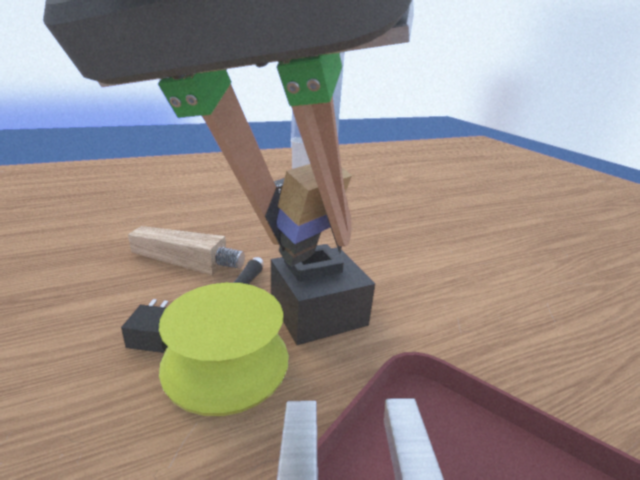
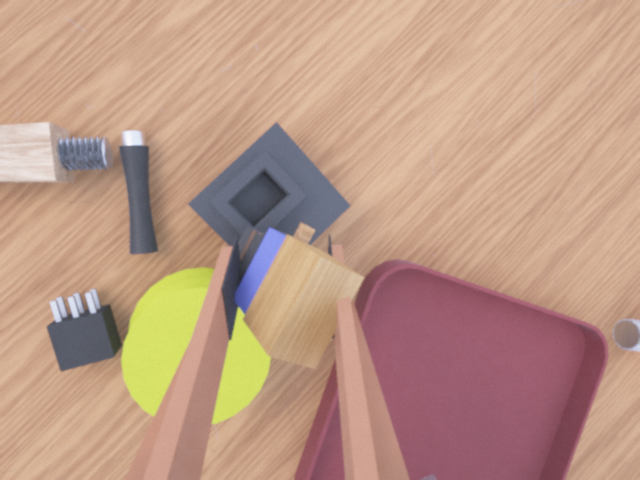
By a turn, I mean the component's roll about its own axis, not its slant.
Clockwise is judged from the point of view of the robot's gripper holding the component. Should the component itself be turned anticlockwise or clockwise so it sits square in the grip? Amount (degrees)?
32 degrees anticlockwise
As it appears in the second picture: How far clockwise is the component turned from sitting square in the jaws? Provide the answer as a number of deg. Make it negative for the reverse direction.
+32
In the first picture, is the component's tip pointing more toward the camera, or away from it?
away
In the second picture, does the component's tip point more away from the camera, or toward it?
away
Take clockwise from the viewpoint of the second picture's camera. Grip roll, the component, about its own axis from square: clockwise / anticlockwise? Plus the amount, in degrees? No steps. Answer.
32 degrees clockwise
